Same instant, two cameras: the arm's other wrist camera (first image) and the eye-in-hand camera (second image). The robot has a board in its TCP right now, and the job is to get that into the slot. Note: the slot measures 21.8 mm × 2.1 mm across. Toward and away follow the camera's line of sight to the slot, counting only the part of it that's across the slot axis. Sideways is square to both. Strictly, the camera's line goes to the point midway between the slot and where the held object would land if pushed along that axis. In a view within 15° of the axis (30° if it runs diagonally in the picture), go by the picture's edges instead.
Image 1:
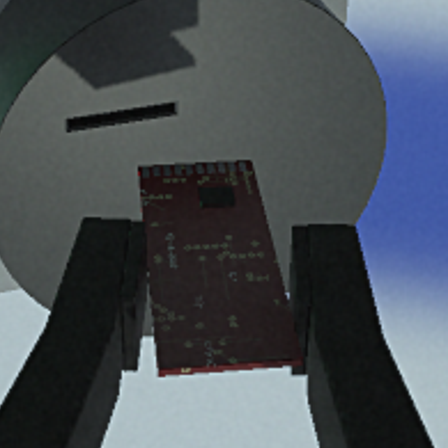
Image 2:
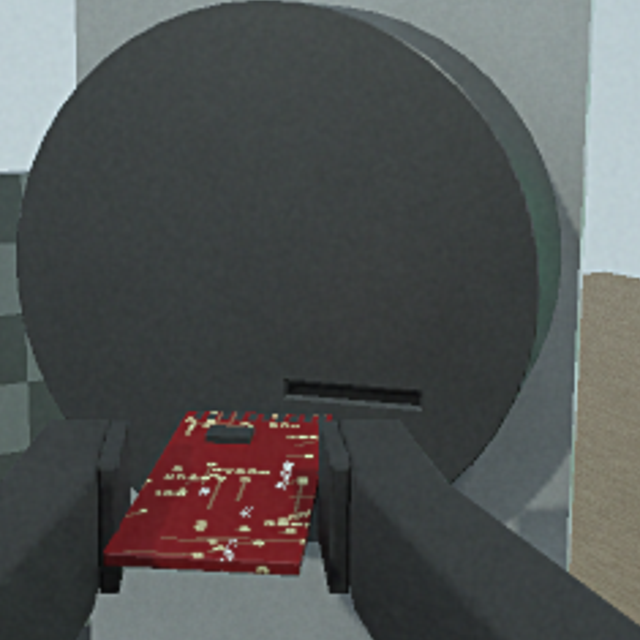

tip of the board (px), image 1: [194, 165]
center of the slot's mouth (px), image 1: [122, 116]
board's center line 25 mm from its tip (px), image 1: [209, 246]
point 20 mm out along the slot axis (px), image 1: [149, 169]
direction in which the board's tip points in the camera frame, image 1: [-0.13, -0.51, 0.85]
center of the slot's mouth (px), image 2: [351, 394]
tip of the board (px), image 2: [259, 418]
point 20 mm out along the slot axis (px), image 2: [317, 428]
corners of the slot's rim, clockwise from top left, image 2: [286, 382], [419, 394], [419, 406], [286, 395]
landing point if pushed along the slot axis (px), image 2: [298, 385]
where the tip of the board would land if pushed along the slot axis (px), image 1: [165, 113]
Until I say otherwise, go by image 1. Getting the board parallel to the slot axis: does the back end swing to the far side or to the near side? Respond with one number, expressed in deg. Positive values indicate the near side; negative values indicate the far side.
-5
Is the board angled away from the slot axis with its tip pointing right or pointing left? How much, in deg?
11° right
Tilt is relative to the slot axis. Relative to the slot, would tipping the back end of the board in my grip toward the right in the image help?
Yes
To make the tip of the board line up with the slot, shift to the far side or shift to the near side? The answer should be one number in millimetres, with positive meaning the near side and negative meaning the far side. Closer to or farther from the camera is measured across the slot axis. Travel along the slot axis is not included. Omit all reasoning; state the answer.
4.0
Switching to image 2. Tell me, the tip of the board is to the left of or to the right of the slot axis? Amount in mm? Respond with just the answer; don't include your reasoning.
8.8 mm left
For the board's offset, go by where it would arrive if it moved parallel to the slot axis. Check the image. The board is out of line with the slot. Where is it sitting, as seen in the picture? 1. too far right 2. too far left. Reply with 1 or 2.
2
